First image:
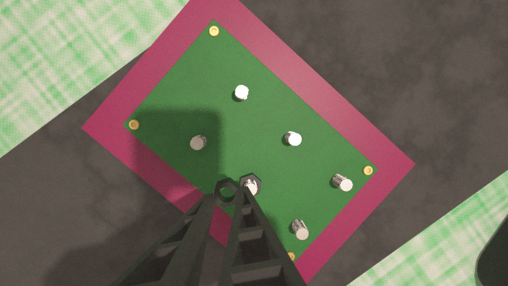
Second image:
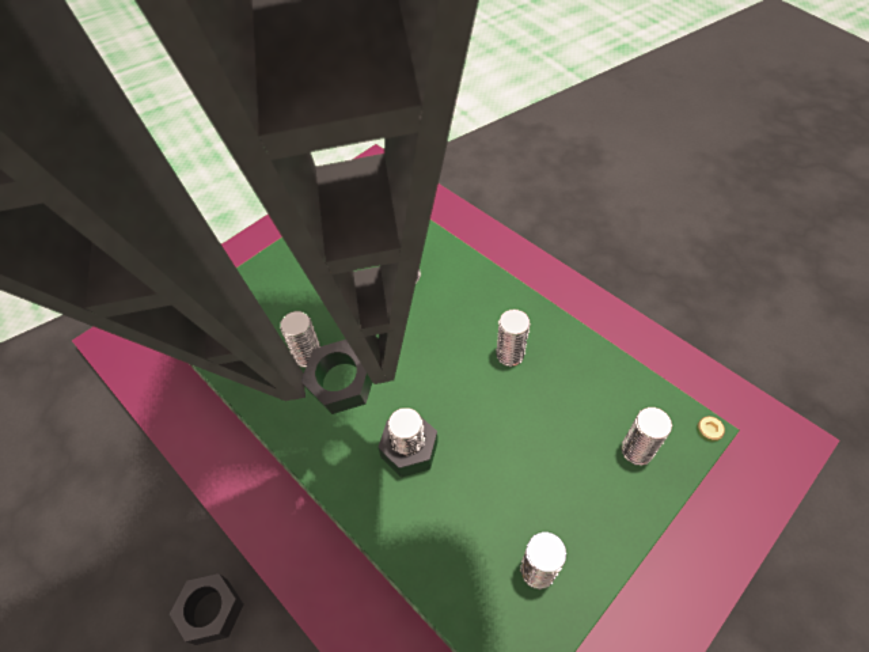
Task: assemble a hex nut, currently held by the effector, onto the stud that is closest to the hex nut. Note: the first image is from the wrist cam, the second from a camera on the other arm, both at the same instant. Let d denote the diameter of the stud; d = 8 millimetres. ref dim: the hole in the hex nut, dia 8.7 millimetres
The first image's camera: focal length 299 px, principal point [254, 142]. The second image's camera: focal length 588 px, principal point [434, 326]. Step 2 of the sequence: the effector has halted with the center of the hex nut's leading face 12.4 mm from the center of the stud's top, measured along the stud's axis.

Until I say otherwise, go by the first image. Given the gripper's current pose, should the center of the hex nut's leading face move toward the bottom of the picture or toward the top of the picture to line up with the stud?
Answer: down

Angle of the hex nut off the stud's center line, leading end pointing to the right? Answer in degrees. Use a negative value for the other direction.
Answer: 2

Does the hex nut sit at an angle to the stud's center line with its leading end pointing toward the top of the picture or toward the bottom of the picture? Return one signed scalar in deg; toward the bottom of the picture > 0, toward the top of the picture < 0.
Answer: -9

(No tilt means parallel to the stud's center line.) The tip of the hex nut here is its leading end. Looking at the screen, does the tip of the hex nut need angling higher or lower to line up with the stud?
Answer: Lower
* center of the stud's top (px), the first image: [250, 189]
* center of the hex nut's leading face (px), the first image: [227, 189]
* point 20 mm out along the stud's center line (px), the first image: [251, 199]
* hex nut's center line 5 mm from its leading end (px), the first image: [226, 193]
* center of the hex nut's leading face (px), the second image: [343, 382]
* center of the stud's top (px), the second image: [405, 422]
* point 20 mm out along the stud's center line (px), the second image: [397, 379]
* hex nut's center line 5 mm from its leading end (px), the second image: [337, 374]
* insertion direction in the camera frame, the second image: [0.03, 0.57, 0.82]
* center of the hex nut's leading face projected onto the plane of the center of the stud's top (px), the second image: [351, 408]
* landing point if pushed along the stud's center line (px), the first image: [228, 184]
